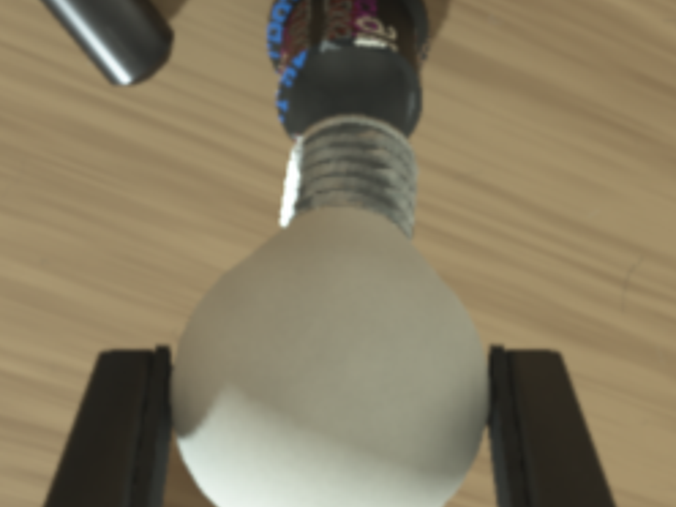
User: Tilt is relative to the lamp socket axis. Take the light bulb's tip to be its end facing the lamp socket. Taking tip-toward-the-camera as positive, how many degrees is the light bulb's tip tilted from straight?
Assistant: 11 degrees
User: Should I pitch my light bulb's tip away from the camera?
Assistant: Yes.
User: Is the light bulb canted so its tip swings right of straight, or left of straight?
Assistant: Right
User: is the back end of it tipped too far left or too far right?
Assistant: left
